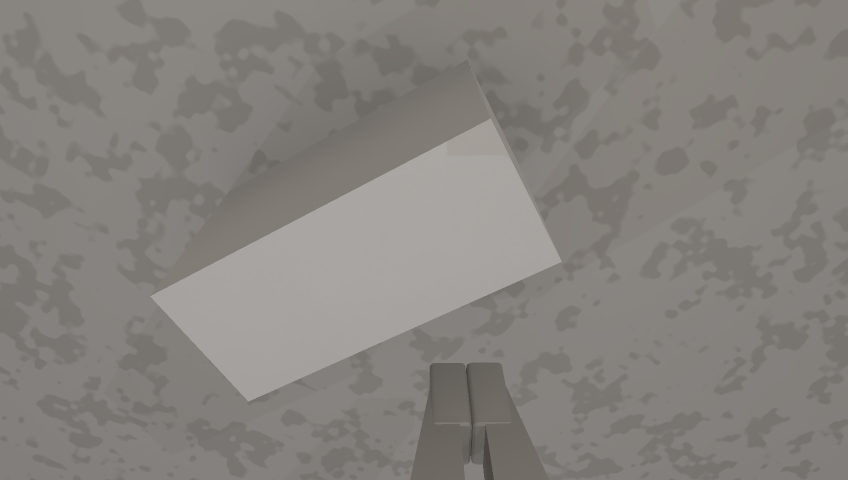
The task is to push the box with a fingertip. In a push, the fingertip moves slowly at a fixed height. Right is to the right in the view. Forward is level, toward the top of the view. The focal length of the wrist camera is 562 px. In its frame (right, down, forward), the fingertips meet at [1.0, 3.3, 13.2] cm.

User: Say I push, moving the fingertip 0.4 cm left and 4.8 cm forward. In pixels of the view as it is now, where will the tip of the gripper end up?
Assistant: [453, 193]

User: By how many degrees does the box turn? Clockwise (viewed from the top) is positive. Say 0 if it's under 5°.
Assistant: -33
